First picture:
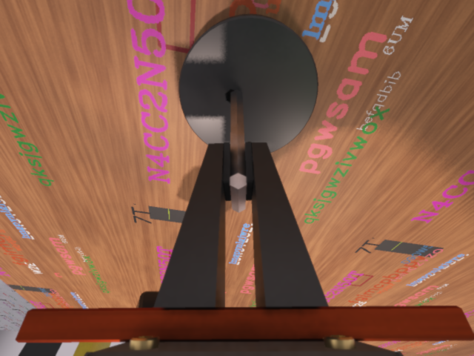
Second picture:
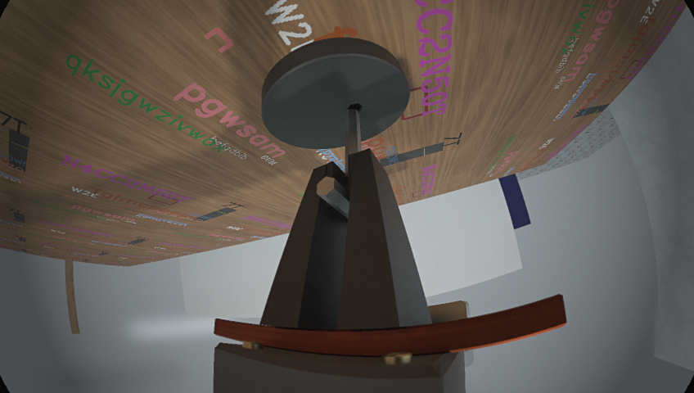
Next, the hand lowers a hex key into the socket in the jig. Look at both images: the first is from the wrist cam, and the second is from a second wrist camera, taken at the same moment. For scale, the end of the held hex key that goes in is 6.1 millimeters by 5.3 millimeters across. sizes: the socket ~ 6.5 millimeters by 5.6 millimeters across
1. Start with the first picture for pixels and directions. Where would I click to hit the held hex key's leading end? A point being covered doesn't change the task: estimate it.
[236, 94]

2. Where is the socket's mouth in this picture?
[231, 96]

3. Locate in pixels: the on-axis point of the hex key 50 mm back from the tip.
[238, 193]

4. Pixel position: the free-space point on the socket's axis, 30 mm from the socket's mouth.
[227, 127]

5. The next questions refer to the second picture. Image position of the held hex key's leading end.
[352, 113]

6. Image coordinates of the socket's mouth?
[355, 108]

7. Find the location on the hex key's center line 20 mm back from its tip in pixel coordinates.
[353, 147]

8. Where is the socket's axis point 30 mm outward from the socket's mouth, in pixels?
[371, 172]

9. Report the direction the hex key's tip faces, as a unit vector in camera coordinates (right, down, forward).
[-0.01, -0.85, 0.52]

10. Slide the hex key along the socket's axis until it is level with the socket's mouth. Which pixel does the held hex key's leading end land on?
[351, 111]

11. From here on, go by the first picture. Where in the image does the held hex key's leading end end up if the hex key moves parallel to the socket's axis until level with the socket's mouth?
[236, 94]

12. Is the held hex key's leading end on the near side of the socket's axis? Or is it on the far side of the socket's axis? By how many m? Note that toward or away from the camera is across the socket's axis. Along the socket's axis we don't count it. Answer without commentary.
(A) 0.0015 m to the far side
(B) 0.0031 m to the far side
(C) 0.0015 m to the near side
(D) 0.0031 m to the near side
C

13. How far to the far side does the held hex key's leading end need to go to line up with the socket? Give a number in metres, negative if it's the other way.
0.0015

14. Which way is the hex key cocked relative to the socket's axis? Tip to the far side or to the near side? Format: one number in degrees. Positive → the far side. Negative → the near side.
-17

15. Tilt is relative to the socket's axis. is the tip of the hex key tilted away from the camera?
no
